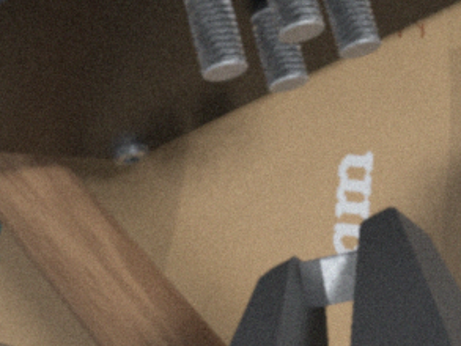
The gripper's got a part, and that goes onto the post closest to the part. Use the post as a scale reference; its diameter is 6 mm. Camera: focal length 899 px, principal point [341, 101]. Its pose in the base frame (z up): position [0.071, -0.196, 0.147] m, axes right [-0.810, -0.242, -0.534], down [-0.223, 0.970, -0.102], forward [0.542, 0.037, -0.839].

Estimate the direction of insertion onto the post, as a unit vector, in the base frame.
[0.57, -0.82, 0.00]
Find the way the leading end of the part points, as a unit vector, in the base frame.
[0.47, -0.88, 0.06]
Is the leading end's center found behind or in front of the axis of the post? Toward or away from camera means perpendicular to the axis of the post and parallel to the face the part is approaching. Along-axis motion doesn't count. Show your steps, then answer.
Leading end at [346, 252], post at [301, 33]
Gap along the axis ≈ 26.3 mm
Pushed straight on, it lands at [289, 40]
Its miss has a component of 3.9 px away from the viewer
Scale that way ≈ 2.98 px/mm
Offset = 3.9 / 2.98 = 1.3 mm
=> Behind
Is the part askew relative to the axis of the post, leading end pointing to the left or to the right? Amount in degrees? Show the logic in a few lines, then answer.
Leading end at [346, 252]
10 mm back along its center line: [364, 342]
If it were straight, that would be at [370, 341]
The difference has a component of 6.1 px to the left
At about 9.11 px/mm, that's 6.1 / 9.11 = 0.7 mm
Its rear end leans asin(0.7 / 10) = 4° that way, so its leading end points to the right
=> Right, 4°
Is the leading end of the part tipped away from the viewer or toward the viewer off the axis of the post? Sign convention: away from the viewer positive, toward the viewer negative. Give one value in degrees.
-7
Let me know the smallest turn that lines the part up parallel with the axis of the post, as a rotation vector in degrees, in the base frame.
[3, 2, 7]
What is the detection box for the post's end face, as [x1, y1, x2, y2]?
[277, 22, 324, 43]
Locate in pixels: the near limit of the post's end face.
[299, 24]
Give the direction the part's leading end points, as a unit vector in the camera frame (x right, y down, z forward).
[-0.20, -0.97, 0.17]
